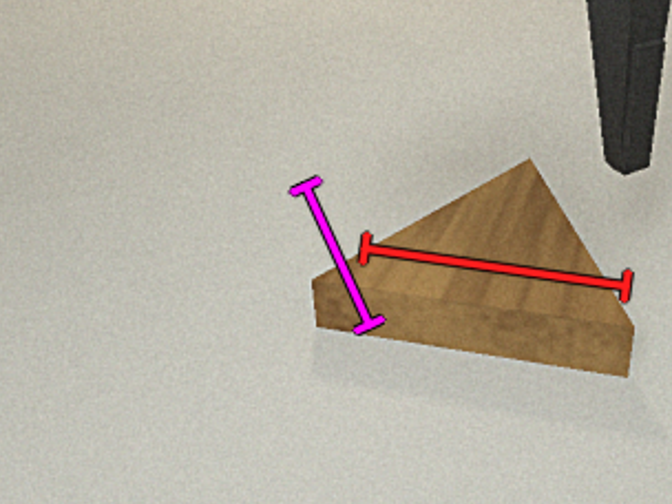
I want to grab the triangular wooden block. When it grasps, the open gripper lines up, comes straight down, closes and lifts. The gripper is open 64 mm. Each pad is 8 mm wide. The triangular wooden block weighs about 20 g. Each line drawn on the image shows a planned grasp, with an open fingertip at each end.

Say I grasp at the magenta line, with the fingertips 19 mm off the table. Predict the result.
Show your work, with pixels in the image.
Open fingertips: [305, 186] and [369, 325]
Way in: clear.
Between the pads: nothing. They close 7 mm short of it.
Answer: The fingers miss it, and close on air.
